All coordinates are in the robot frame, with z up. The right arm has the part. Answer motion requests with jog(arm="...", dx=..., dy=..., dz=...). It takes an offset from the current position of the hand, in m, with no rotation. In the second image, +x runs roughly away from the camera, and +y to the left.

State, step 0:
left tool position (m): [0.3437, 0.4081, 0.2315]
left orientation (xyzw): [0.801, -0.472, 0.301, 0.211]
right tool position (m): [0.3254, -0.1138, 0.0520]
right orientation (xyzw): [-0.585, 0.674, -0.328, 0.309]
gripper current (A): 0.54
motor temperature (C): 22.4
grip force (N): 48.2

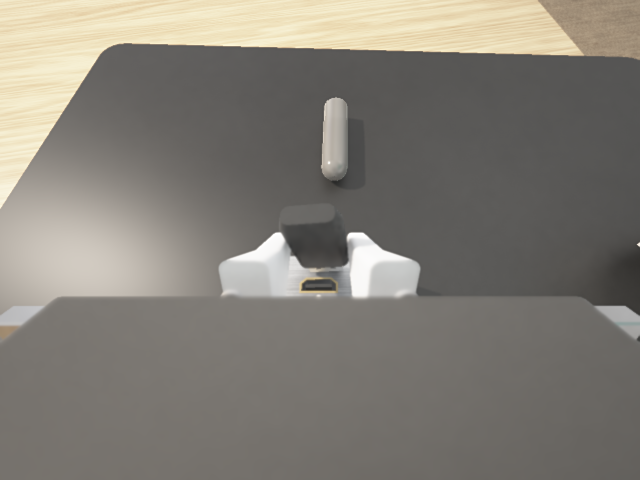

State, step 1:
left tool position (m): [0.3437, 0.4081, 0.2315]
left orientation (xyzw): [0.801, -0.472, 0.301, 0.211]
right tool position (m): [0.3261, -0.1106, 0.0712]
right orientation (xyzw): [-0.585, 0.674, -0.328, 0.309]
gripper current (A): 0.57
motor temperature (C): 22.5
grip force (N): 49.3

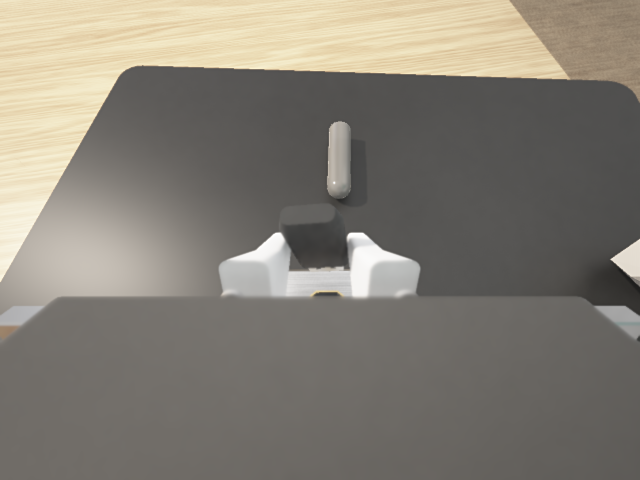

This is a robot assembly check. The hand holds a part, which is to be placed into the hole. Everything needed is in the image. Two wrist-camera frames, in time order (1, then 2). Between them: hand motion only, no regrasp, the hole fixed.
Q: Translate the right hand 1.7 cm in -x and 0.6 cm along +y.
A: jog(arm="right", dx=-0.0170, dy=0.0060, dz=0.0000)
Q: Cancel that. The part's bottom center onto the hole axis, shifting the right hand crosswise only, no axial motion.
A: jog(arm="right", dx=-0.0076, dy=0.0012, dz=0.0000)
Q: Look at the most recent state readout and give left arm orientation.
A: [0.801, -0.472, 0.301, 0.211]
